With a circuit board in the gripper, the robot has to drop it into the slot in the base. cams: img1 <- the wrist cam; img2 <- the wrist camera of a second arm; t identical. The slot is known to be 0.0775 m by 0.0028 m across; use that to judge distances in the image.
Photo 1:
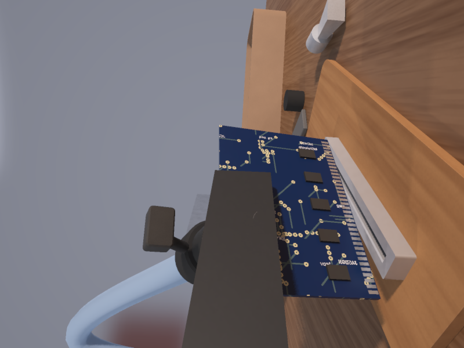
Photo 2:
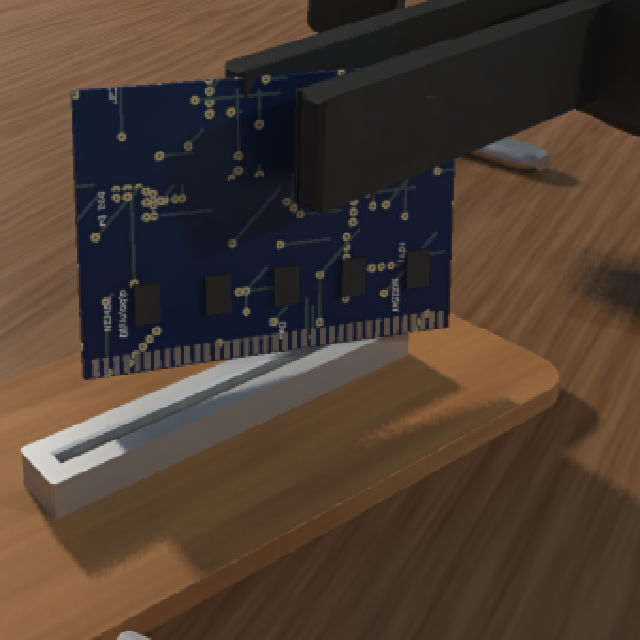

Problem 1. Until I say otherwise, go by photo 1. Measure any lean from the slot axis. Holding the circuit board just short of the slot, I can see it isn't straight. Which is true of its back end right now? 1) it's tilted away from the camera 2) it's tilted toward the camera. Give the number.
2
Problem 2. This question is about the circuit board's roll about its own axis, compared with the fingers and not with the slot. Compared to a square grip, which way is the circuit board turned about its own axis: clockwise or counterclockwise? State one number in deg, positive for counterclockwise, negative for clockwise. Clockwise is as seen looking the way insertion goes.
-17
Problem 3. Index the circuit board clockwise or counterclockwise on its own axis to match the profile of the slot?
Counterclockwise
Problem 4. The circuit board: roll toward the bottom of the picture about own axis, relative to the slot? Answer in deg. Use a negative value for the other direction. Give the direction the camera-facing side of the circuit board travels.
+17
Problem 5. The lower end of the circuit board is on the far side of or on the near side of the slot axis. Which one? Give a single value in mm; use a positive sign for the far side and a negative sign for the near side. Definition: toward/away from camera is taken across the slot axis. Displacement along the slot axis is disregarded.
-8.2
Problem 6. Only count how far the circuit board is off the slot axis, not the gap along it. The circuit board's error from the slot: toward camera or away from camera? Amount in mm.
Toward camera, 8.2 mm.
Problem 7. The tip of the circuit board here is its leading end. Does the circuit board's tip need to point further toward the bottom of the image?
No
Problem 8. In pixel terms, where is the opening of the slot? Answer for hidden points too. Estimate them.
[347, 190]
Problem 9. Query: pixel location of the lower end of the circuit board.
[348, 204]
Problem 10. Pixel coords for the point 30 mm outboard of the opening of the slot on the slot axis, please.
[280, 186]
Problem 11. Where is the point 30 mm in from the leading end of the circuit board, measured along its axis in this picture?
[279, 198]
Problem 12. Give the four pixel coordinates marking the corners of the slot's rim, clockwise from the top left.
[325, 147], [384, 254], [381, 259], [324, 151]
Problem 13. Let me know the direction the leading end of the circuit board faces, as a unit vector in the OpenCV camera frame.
[0.98, 0.11, 0.18]
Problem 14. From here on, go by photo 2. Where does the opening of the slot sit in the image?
[231, 381]
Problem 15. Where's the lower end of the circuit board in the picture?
[272, 351]
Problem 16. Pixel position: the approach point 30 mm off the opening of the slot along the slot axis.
[230, 238]
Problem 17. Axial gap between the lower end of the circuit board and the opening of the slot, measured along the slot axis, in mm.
2.8 mm
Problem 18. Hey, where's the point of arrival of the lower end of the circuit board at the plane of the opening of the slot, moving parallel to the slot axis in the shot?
[272, 364]
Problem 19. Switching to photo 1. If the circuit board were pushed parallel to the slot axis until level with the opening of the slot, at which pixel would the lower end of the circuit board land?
[354, 205]
